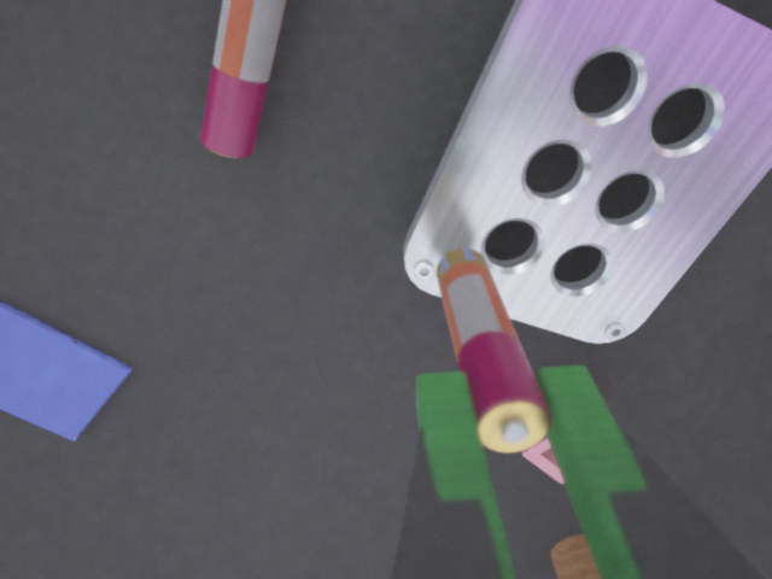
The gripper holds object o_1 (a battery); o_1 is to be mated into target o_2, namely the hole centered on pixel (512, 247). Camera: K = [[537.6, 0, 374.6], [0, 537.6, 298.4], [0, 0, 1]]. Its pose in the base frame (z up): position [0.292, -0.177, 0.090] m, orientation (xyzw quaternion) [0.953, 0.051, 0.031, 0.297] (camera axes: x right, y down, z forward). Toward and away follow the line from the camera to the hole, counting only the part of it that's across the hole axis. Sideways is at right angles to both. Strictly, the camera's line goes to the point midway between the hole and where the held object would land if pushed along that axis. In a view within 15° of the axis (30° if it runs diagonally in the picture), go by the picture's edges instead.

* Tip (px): [461, 269]
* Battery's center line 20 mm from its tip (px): [479, 326]
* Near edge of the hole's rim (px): [504, 225]
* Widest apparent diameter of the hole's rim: 56 px
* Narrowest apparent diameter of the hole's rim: 45 px
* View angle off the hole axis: 33.0 degrees
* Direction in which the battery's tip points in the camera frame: [-0.03, -0.53, 0.84]
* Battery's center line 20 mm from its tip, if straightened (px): [479, 329]
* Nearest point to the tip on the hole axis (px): [520, 262]
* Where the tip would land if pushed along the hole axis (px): [456, 254]

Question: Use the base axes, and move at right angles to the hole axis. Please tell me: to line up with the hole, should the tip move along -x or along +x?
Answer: +x

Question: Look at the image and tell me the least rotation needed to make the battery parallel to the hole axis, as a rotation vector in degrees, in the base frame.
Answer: [2, 0, 0]

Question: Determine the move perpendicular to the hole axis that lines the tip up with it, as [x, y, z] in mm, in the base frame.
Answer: [11.6, 3.0, 0.0]

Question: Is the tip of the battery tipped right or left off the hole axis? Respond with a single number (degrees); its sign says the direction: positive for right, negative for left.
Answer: -0.8

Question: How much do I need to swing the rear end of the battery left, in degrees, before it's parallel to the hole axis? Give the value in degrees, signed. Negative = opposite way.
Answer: 0.8

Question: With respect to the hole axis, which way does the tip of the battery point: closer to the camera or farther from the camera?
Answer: Farther

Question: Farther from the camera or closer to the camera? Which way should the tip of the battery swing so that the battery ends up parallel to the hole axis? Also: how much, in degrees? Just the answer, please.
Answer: 2.2 degrees closer

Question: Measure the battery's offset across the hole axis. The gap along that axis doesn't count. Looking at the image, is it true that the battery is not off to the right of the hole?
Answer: Yes
